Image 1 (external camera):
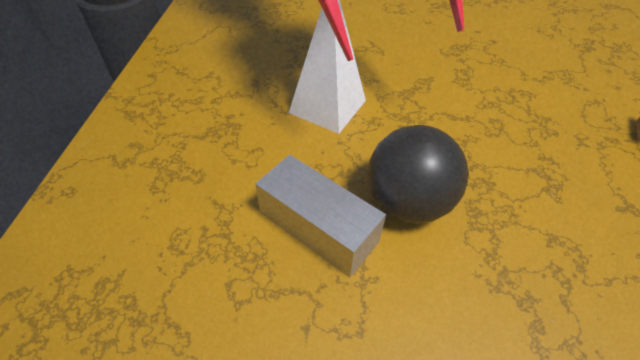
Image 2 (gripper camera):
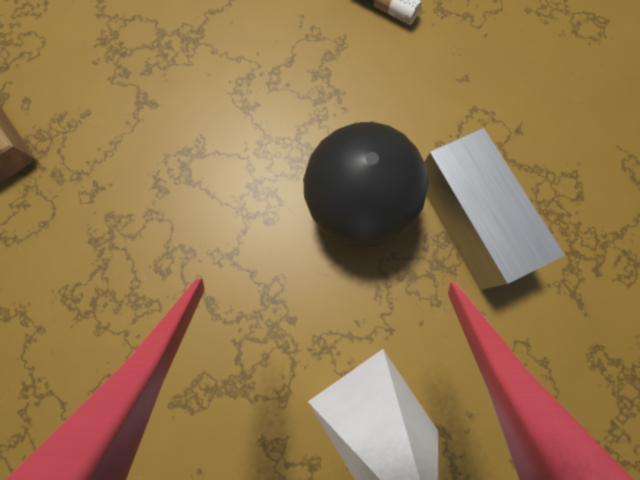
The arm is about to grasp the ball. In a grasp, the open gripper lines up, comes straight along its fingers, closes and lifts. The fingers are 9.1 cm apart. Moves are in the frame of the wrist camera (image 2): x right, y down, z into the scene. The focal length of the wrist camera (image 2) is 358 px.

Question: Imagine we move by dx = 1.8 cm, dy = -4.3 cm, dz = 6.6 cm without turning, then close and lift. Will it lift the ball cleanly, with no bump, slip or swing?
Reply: Yes
